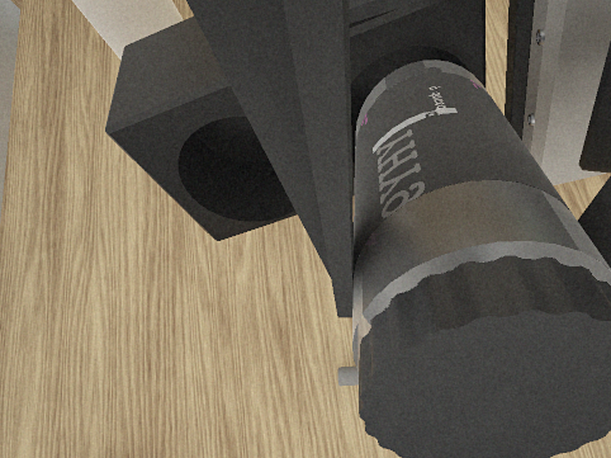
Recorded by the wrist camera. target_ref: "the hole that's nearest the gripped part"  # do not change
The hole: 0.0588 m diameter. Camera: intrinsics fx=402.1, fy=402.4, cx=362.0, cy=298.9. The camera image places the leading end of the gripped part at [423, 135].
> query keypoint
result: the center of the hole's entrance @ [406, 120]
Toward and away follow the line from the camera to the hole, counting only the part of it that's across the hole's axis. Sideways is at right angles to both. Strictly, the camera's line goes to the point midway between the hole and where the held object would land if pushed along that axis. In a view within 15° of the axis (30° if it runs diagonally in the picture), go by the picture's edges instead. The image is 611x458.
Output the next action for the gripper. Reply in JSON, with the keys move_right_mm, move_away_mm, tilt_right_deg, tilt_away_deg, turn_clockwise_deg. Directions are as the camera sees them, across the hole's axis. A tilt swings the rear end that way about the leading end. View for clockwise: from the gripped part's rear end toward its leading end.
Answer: {"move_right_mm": -4.2, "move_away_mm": -0.1, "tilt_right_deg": 2, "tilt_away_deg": 18, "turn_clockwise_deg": 0}
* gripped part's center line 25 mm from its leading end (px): [431, 164]
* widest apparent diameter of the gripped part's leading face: 134 px
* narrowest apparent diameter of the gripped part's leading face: 120 px
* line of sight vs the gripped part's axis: 24 deg
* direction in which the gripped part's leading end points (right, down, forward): [-0.01, -0.70, 0.72]
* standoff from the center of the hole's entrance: 12 mm
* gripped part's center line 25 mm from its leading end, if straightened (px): [440, 179]
